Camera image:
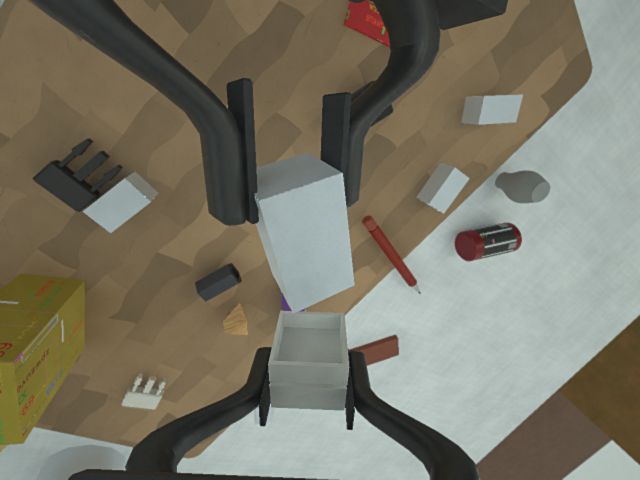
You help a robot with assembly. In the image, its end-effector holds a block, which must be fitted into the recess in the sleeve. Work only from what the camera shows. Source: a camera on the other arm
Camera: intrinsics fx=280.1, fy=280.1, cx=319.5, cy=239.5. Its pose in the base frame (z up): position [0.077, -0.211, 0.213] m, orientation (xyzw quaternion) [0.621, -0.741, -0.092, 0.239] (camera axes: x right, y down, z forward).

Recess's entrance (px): (310, 335)
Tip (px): (311, 279)
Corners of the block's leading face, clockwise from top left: (272, 273), (325, 251), (354, 285), (293, 314)
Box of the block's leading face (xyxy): [272, 251, 354, 314]
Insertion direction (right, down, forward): [-0.03, 0.90, 0.43]
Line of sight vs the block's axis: 47°
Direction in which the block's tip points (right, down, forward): [0.15, 0.80, 0.58]
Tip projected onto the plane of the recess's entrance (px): (309, 347)
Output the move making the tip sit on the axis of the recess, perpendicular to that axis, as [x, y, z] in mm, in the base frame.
[-0.3, -1.6, -5.4]
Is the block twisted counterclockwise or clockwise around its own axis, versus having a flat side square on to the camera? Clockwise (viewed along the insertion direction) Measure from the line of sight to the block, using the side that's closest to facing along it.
Counterclockwise
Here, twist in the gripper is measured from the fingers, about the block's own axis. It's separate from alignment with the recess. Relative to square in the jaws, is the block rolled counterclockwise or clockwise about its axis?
Clockwise
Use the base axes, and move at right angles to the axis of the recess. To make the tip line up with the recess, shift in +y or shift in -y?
-y
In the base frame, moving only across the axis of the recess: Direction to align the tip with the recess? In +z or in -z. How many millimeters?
5 mm -z
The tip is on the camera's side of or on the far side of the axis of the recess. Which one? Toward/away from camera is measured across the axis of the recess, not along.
Camera's side
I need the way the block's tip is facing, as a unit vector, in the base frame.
[-0.99, -0.06, -0.12]
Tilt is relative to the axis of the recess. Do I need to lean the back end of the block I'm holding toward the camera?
No.
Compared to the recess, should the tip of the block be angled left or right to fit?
Left.
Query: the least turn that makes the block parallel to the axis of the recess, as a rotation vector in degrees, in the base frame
[1, 7, -12]
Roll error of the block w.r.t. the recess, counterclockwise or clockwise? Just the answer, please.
Counterclockwise
